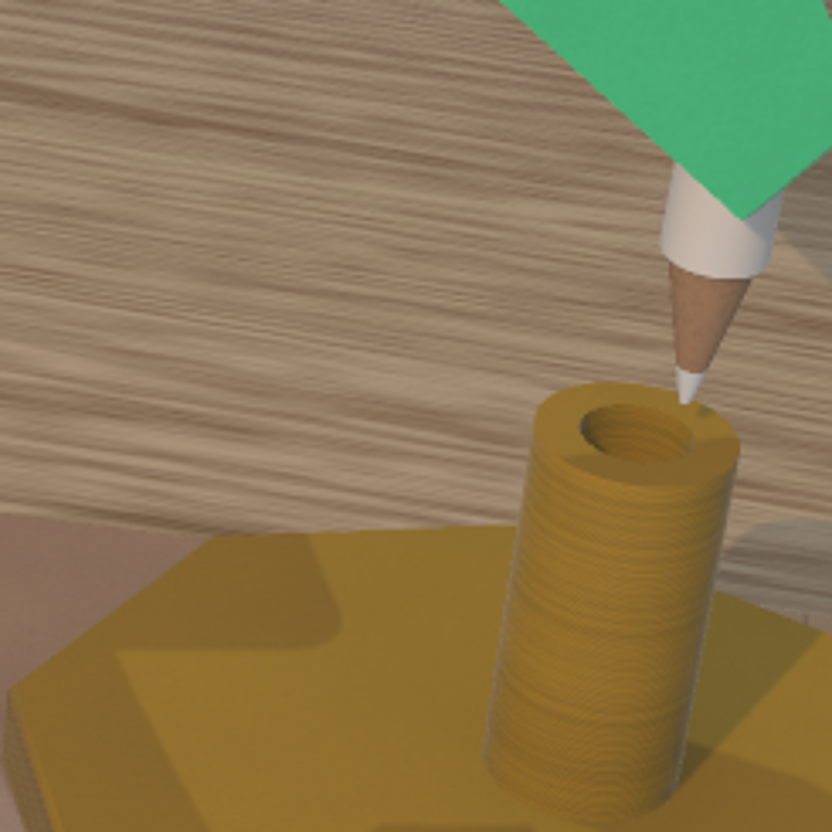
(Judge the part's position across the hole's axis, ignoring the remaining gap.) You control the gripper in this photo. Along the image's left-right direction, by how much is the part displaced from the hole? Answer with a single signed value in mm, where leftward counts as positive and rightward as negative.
-4.0 mm

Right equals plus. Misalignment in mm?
4.0 mm

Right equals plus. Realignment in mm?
-4.0 mm
